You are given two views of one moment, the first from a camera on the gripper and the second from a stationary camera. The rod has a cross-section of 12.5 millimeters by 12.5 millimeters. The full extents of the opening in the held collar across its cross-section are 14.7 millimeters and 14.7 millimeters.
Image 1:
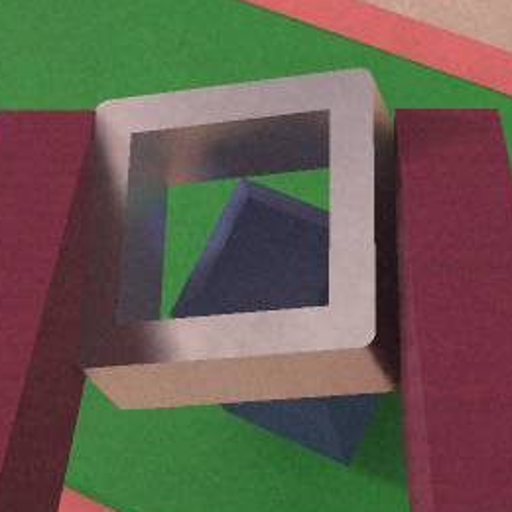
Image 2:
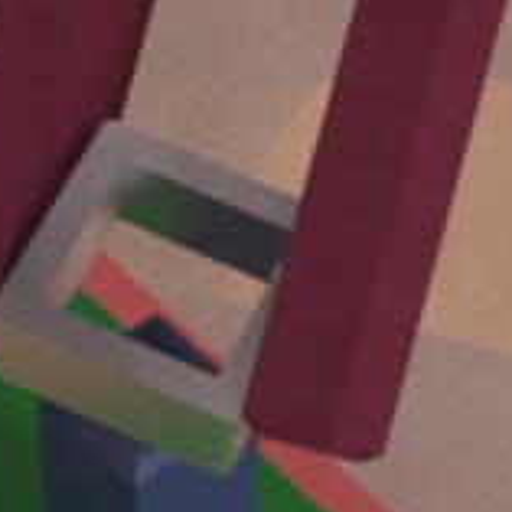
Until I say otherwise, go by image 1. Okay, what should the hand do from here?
Swing the held collar's rear end 6° right and 7° closer to the camera, pivoting on its lower end. Roll it 25° clockwise, as seen from its rear end. Move the held collar 1 mm right and 2 mm farther from the camera. Then slide it straight on.
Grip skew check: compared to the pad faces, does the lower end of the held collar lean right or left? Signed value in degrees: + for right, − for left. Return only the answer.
14
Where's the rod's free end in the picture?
(273, 264)
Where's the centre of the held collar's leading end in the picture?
(258, 265)
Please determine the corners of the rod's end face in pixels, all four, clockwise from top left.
(248, 196), (348, 237), (300, 336), (199, 292)
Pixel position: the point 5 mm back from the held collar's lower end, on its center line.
(238, 235)
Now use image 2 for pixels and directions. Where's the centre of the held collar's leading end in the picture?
(161, 323)
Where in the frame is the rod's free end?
(146, 381)
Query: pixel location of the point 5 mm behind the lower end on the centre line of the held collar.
(166, 289)
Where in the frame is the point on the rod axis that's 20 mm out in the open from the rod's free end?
(141, 212)
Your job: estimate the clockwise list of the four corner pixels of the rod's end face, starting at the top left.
(70, 376), (153, 322), (222, 385), (139, 441)
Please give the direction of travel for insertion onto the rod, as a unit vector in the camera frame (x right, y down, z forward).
[-0.03, 0.73, 0.68]
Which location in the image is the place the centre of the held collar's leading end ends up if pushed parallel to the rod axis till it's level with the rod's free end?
(162, 365)
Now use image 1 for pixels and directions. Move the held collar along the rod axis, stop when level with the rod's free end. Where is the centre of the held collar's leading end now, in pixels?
(267, 289)
